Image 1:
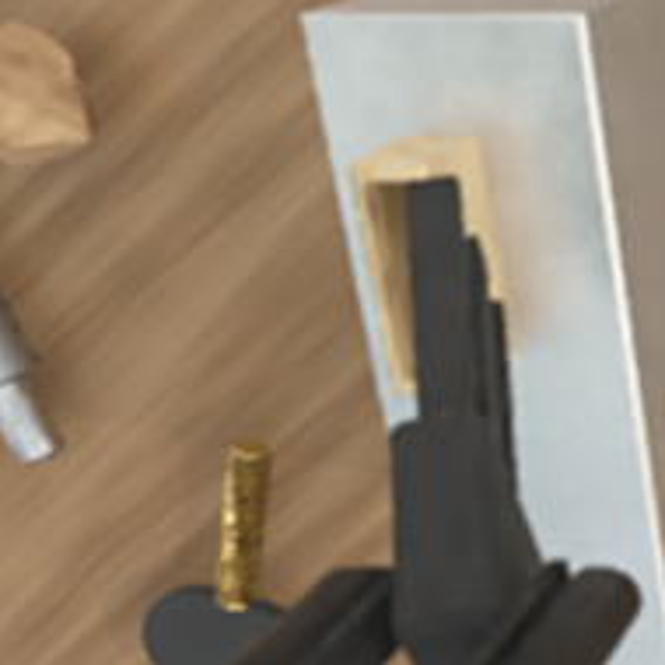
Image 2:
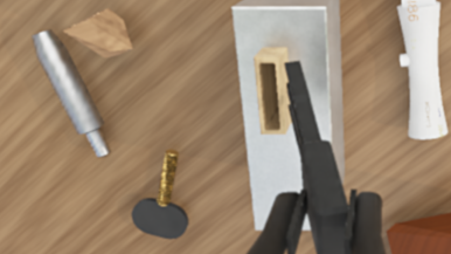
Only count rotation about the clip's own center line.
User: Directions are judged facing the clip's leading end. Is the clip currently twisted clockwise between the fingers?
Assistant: no
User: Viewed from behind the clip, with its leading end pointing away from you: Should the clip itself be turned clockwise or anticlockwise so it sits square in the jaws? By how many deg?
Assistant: anticlockwise, 4.2°
